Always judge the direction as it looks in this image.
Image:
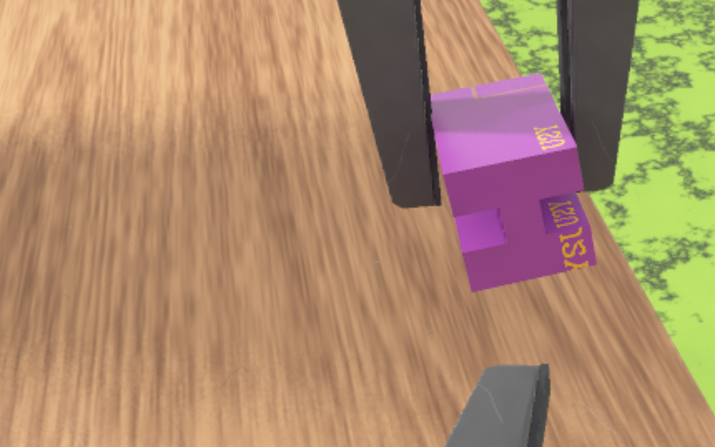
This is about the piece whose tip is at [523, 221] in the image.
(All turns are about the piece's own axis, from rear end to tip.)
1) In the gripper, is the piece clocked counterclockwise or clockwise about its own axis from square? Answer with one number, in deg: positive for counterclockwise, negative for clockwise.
7

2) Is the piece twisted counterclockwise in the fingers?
yes
